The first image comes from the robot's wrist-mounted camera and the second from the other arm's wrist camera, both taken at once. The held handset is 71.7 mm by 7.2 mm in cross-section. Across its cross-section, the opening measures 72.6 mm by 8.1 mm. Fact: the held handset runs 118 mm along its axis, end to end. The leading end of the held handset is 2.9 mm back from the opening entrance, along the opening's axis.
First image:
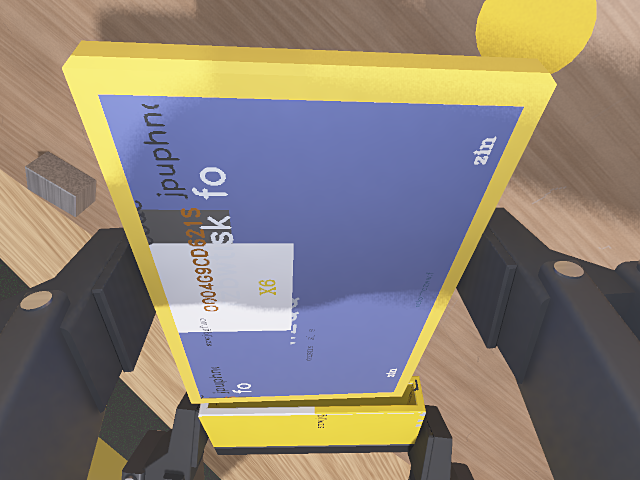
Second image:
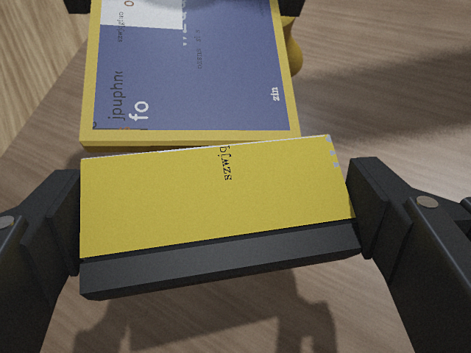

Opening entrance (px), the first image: (312, 394)
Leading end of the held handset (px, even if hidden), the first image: (298, 391)
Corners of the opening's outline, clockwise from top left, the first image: (211, 385), (413, 382), (416, 404), (207, 407)
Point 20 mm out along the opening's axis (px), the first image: (310, 366)
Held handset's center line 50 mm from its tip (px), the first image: (303, 312)
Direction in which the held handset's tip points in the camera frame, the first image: [-0.07, 0.67, 0.74]
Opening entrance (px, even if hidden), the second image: (212, 154)
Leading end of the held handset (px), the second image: (197, 148)
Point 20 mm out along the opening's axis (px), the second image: (204, 104)
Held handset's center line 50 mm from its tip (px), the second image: (191, 31)
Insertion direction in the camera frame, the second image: [0.17, 0.92, -0.37]
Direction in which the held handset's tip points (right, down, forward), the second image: [0.09, 0.94, -0.34]
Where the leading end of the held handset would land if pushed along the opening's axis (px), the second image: (198, 156)
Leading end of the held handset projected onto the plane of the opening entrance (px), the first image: (298, 394)
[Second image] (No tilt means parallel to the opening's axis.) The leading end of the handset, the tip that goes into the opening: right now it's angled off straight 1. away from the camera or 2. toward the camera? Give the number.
1
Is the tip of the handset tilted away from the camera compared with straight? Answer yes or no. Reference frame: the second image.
yes
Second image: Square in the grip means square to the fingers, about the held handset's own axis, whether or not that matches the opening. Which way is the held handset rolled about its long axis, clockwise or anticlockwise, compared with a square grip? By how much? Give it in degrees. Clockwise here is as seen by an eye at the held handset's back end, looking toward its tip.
0°
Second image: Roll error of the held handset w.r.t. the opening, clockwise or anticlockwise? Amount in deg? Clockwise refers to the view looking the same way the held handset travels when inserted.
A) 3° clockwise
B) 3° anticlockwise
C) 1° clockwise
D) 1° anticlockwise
B
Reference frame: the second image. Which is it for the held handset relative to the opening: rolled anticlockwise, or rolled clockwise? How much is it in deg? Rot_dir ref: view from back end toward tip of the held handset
Anticlockwise, 3°
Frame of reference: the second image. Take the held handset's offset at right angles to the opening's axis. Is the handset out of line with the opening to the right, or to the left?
left
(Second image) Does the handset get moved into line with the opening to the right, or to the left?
right
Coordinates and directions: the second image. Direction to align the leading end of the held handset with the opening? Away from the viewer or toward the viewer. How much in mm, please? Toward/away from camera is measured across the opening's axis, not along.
Away, 0.3 mm
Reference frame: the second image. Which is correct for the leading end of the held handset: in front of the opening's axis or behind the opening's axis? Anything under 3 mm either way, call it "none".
none
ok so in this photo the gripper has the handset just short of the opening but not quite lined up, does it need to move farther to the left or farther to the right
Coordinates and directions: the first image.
farther to the right
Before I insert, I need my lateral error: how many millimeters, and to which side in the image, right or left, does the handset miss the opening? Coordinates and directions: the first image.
4.6 mm, left
